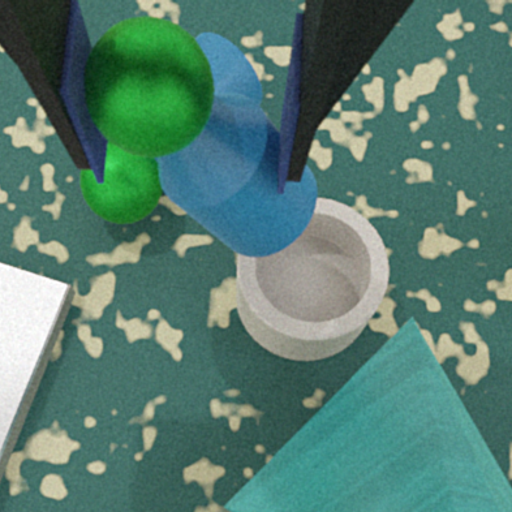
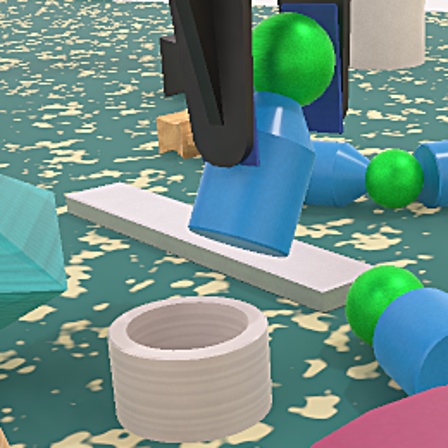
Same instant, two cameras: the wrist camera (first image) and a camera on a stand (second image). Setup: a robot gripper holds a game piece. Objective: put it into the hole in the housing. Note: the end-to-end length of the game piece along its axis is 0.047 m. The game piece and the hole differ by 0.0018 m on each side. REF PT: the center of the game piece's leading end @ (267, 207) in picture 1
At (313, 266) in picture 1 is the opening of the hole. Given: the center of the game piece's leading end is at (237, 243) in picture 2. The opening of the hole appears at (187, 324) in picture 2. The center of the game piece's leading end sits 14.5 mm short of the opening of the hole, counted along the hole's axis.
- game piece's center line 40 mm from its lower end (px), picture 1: (139, 79)
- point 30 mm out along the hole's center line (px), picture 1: (336, 198)
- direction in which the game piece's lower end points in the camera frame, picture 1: [0.50, 0.24, 0.83]
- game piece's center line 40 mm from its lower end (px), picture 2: (291, 49)
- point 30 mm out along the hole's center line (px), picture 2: (175, 176)
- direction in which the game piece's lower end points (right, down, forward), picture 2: [-0.27, 0.96, -0.03]
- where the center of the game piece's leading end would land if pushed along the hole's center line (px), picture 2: (242, 311)
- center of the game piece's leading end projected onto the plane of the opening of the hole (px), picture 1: (263, 239)

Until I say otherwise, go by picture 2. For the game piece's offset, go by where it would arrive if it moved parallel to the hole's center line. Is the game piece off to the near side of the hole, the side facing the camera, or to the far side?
far

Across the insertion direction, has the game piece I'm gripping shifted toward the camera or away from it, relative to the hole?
It has shifted away from the camera.

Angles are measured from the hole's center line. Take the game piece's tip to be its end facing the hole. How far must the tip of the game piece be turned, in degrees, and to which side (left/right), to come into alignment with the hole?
20 degrees, right

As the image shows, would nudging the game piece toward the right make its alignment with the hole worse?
Yes

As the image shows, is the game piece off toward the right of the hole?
Yes

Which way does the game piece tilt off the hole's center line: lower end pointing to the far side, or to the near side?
near side
